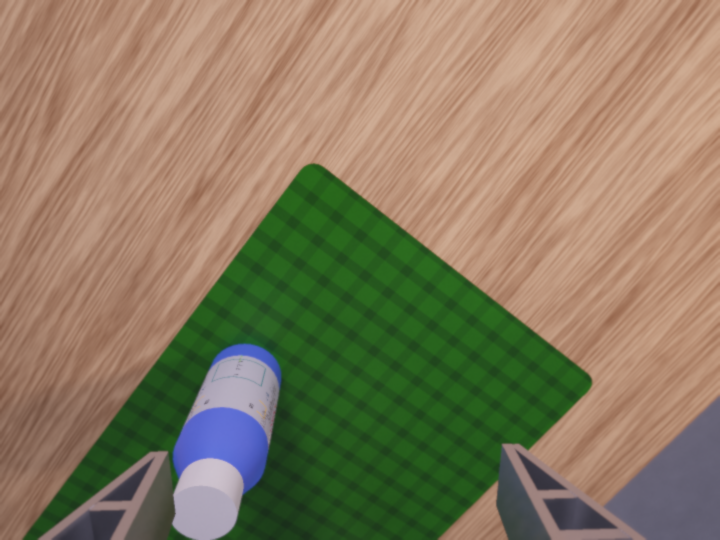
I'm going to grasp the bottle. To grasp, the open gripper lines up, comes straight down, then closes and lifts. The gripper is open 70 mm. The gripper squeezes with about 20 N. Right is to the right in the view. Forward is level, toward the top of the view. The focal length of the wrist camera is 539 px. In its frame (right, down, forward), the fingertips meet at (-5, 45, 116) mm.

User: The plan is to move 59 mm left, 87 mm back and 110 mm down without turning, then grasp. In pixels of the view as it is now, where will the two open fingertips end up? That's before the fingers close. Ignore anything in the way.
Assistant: (131, 477) and (287, 474)

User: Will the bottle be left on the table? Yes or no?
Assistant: No

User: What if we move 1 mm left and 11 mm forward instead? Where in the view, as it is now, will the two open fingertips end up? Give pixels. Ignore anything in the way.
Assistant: (161, 437) and (499, 430)

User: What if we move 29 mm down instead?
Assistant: (204, 406) and (467, 401)

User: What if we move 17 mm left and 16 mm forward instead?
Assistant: (77, 419) and (423, 413)

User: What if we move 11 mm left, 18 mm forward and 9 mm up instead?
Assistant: (84, 440) and (461, 433)
